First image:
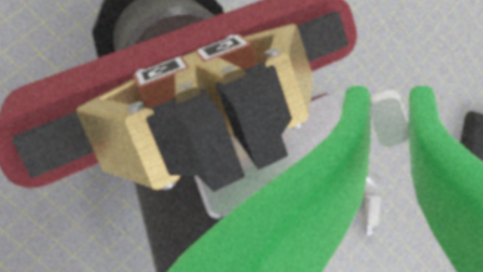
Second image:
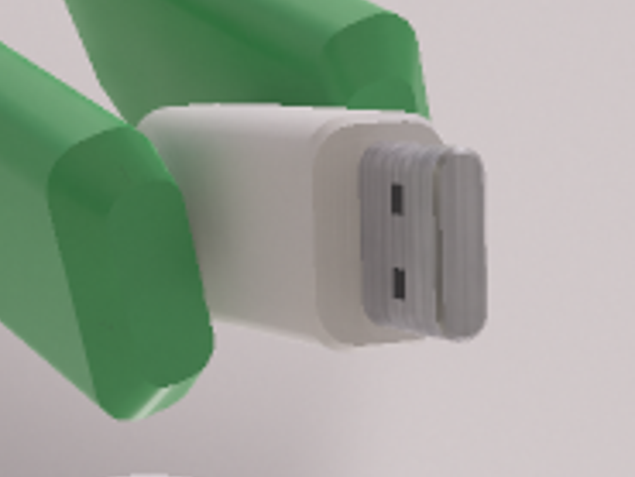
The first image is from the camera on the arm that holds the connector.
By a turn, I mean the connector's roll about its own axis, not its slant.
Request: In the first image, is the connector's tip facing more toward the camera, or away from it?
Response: away

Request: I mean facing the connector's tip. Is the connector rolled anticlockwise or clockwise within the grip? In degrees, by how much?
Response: clockwise, 18.4°

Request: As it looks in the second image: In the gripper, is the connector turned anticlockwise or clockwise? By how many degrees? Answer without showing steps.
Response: clockwise, 18.4°

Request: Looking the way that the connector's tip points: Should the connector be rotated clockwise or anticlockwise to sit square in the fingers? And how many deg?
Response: clockwise, 18.4°

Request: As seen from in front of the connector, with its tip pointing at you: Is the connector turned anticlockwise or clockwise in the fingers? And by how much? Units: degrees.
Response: clockwise, 18.4°
